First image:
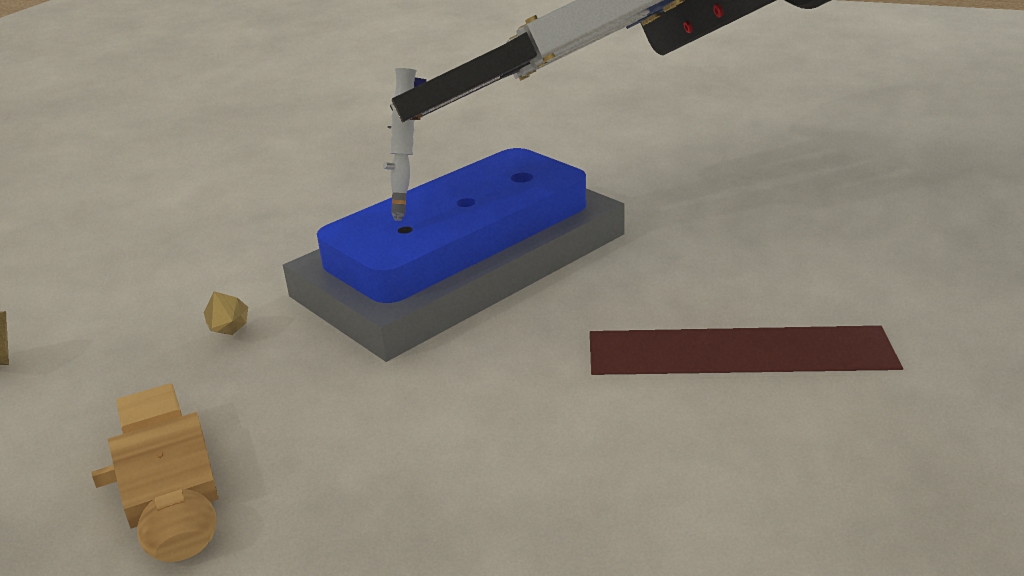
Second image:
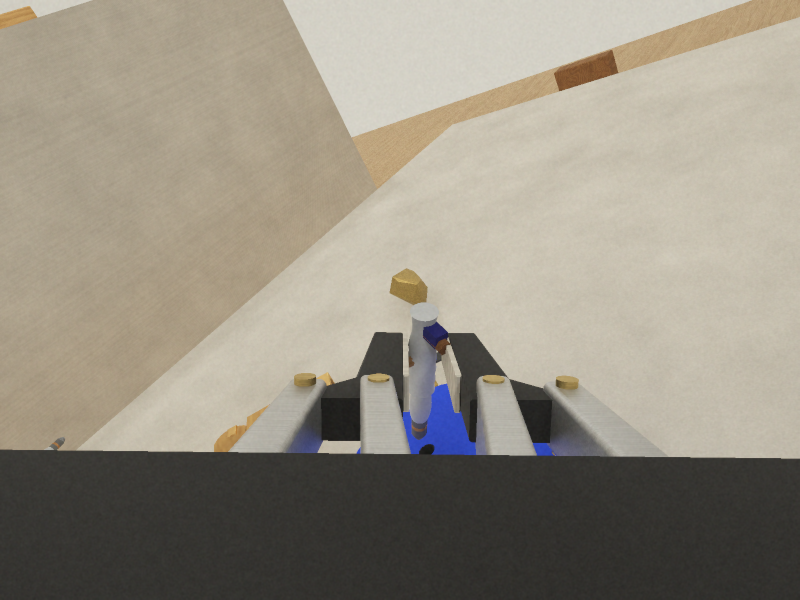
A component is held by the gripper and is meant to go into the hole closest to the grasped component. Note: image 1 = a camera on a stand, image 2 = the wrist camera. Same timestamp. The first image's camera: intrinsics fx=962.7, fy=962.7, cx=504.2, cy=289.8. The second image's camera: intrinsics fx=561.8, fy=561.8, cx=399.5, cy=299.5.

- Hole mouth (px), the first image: (405,229)
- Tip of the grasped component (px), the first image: (397,220)
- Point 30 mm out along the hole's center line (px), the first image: (396,158)
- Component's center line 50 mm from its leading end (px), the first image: (404,88)
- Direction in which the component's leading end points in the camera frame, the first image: [-0.06, 0.99, 0.08]
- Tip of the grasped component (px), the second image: (418,437)
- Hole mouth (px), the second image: (426,450)
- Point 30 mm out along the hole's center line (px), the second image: (389,386)
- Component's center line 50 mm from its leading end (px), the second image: (423,329)
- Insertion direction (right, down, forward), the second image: [0.42, 0.80, 0.42]
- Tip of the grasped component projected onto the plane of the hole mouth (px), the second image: (424,446)
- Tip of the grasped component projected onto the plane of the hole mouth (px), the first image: (399,231)

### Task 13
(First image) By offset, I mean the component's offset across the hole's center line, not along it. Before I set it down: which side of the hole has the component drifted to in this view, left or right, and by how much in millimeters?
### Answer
Left, 2.3 millimeters

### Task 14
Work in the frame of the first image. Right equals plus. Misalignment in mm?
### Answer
-2.3 mm

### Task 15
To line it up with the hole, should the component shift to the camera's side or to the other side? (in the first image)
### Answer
the other side

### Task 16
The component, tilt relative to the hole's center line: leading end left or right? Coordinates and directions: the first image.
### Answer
Left

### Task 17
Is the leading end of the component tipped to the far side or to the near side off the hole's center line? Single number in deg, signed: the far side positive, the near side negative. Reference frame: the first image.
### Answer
-26.0

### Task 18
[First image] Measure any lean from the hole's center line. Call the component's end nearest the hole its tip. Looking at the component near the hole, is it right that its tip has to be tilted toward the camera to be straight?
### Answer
No

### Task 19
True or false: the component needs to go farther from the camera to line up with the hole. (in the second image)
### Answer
False

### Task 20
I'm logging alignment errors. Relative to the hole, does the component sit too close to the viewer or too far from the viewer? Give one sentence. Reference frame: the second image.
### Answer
It sits too far from the viewer.

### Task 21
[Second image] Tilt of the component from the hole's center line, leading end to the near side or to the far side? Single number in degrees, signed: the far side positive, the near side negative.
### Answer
20.1

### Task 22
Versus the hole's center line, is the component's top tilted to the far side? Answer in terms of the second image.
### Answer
No
